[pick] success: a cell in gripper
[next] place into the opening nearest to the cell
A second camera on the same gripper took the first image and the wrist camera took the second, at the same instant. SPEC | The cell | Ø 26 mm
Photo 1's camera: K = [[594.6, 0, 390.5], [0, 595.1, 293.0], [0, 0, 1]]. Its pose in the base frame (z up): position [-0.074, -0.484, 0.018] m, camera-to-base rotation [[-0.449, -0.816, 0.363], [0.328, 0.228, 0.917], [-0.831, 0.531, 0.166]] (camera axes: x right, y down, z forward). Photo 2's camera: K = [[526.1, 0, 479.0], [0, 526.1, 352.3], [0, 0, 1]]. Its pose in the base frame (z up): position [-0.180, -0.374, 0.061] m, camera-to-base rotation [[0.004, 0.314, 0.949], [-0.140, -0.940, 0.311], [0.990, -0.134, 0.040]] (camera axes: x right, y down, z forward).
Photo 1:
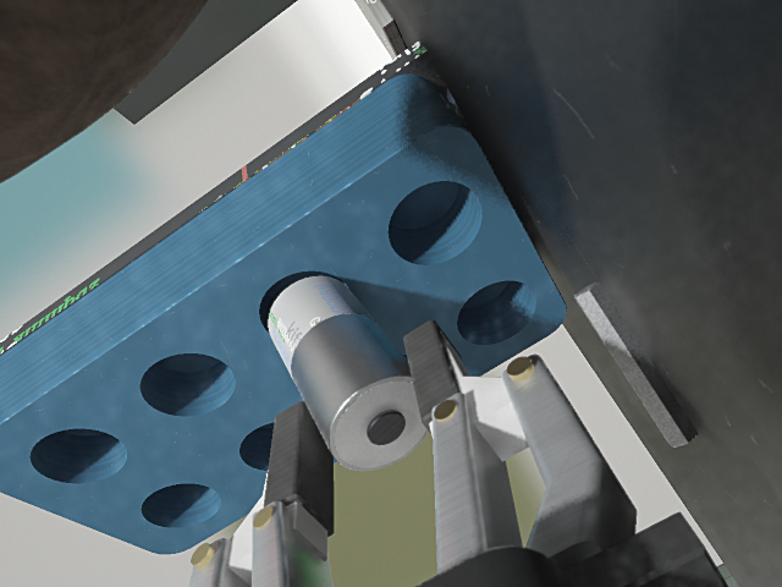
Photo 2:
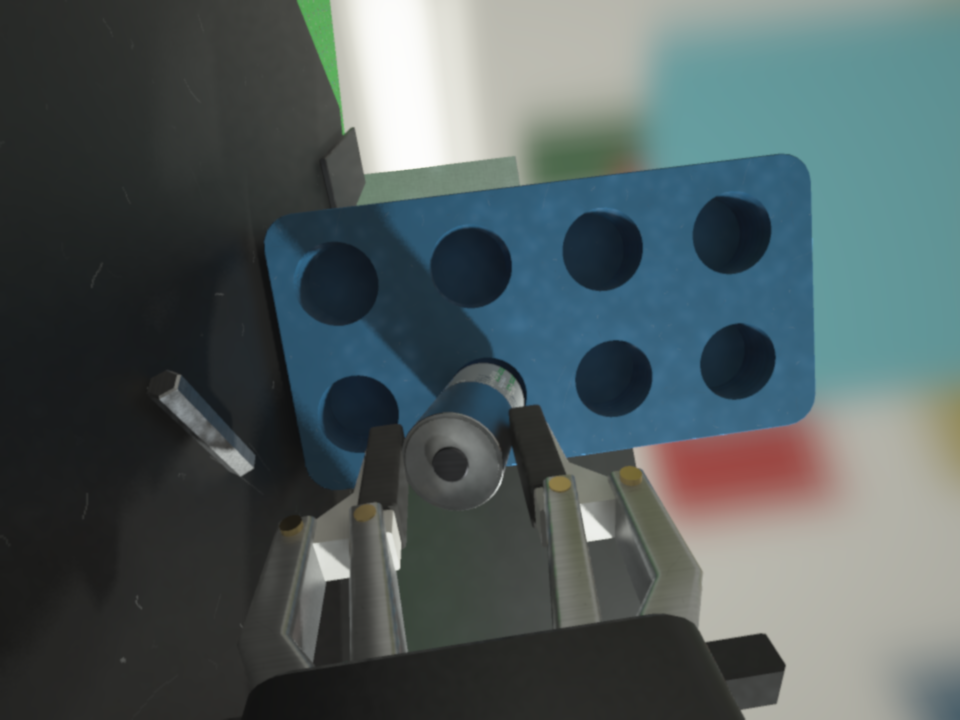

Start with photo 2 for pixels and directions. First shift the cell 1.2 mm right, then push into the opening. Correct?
No. Tilt the cell's tail end 14° right and 4° up in the image, pivoting on its tip. Then make that move, and slide it straight in.
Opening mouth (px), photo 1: (307, 309)
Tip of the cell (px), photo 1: (312, 316)
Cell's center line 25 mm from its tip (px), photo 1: (344, 364)
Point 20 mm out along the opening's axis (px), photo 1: (317, 356)
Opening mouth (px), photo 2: (487, 396)
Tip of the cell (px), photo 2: (485, 400)
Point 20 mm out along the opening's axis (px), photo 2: (492, 412)
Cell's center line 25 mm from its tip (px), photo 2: (470, 427)
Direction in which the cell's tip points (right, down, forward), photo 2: [0.18, -0.22, 0.96]
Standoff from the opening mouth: 4.4 mm
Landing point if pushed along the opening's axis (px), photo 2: (484, 397)
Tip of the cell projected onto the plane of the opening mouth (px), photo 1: (310, 306)
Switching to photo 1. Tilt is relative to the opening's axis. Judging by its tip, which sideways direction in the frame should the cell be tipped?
Right
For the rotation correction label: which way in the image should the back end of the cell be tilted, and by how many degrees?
Left, 12°
